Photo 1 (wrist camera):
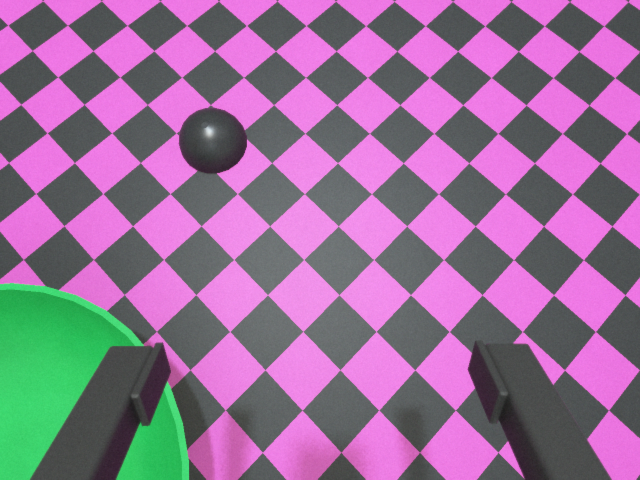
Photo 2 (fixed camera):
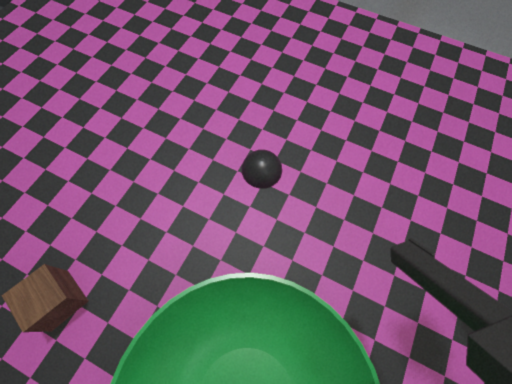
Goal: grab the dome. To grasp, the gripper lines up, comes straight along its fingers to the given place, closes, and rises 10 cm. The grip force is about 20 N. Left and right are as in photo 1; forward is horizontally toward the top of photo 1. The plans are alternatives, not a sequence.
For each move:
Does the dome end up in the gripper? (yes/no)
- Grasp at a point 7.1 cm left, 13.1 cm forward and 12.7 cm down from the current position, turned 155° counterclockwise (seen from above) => yes
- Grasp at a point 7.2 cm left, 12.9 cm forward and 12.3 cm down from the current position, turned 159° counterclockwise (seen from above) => yes
